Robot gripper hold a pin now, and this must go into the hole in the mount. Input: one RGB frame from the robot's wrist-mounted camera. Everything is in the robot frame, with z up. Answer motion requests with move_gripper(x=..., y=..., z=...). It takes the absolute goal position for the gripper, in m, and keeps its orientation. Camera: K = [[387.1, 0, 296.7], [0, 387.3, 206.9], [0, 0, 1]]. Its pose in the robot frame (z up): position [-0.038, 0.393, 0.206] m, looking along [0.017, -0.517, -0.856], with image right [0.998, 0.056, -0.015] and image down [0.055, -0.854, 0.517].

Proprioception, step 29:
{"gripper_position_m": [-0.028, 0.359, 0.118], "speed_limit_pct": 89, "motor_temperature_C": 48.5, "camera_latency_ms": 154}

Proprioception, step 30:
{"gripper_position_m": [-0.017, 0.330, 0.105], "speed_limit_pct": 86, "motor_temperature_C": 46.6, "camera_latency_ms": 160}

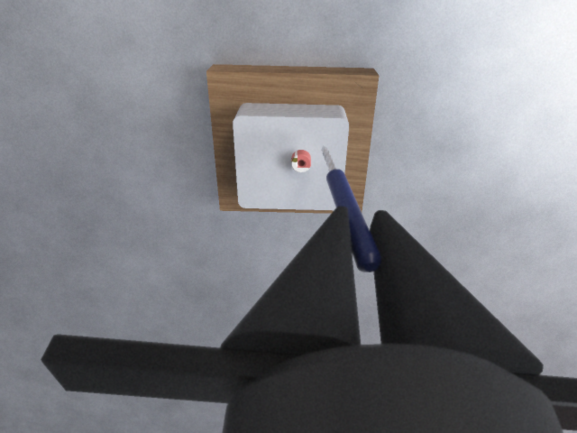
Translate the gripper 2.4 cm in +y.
move_gripper(x=-0.017, y=0.354, z=0.105)

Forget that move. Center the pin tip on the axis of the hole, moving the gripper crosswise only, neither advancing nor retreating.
move_gripper(x=-0.026, y=0.318, z=0.105)

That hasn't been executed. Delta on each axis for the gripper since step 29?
[0.011, -0.029, -0.013]
